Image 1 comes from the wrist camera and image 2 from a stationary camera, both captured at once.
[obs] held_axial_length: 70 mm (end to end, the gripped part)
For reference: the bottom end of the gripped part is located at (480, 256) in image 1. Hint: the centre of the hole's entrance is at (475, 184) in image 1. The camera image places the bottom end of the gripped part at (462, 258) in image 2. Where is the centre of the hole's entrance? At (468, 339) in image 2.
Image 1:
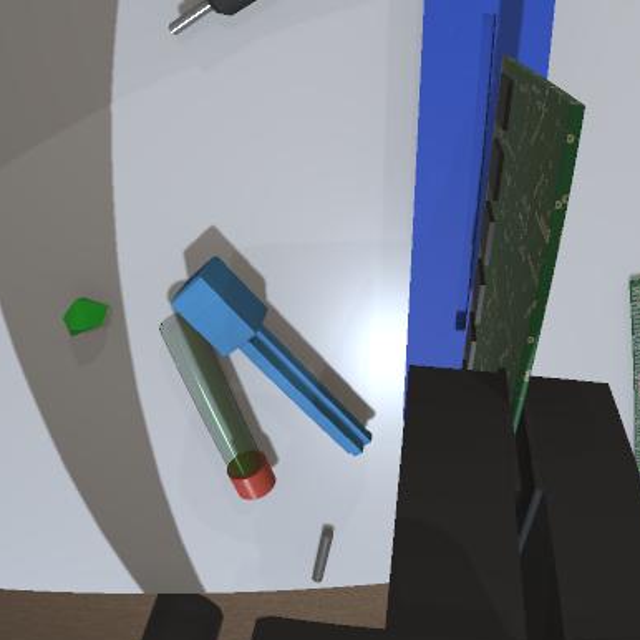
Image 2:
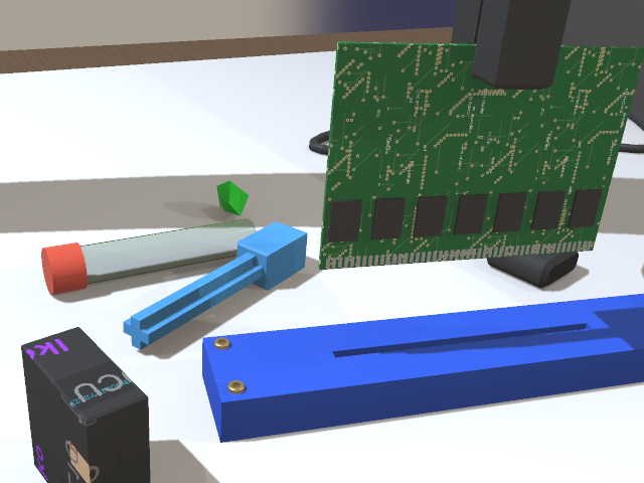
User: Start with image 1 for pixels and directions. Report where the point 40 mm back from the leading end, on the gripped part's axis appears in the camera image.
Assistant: (492, 346)
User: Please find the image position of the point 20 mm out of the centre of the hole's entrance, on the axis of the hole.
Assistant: (479, 206)
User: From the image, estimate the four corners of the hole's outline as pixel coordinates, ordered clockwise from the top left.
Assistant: (482, 15), (496, 17), (465, 328), (454, 328)
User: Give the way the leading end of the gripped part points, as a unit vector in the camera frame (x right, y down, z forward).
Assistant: [0.07, -0.62, 0.78]
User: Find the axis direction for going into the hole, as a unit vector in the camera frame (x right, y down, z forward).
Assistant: [0.07, -0.62, 0.78]
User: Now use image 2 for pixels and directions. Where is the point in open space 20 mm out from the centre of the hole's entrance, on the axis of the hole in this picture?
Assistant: (478, 290)
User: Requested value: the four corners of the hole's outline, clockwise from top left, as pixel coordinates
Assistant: (334, 351), (584, 323), (590, 328), (337, 357)
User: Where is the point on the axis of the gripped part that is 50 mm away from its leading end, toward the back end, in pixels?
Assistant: (489, 111)
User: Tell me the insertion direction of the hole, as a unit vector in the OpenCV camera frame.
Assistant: [-0.08, 0.89, 0.44]
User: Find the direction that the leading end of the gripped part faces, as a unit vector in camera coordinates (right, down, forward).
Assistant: [-0.08, 0.89, 0.44]
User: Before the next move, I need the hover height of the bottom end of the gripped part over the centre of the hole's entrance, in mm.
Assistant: 33 mm
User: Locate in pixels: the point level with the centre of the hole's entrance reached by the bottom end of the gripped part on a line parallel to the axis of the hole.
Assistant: (447, 342)
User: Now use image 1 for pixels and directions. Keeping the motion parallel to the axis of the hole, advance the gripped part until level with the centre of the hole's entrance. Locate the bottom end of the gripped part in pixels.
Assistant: (473, 212)
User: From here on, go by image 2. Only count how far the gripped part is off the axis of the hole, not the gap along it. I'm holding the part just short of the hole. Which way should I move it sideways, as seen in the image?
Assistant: Right.
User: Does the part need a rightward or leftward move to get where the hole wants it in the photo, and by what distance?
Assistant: Rightward, 7 mm
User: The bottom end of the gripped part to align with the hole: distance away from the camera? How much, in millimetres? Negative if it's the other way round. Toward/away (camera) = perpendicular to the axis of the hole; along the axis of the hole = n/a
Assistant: 5
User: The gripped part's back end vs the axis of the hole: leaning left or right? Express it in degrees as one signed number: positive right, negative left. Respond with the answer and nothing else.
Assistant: 0
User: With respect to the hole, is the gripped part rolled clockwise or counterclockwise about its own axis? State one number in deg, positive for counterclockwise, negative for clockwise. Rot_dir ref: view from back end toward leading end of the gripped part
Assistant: -1
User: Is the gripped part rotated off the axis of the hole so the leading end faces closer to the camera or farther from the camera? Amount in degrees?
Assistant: 0 degrees
